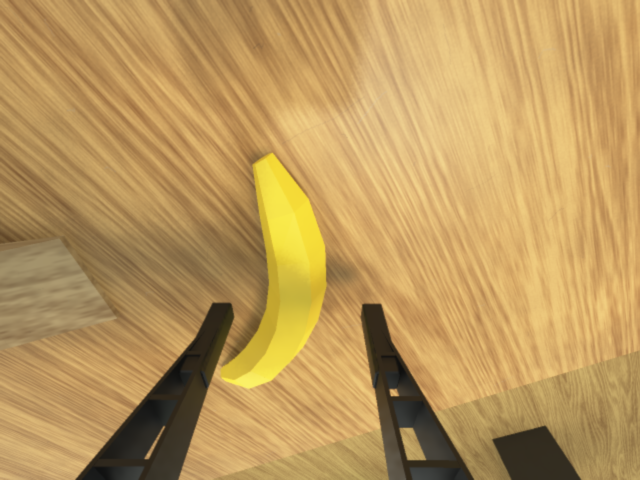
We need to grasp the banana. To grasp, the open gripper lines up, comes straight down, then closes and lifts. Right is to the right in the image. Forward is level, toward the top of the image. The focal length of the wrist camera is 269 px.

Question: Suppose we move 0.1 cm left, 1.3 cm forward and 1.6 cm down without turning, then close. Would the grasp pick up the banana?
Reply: Yes.

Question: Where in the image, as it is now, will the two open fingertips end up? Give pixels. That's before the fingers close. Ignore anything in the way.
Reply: (236, 267) and (357, 267)

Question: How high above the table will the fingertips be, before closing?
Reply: 0.9 cm
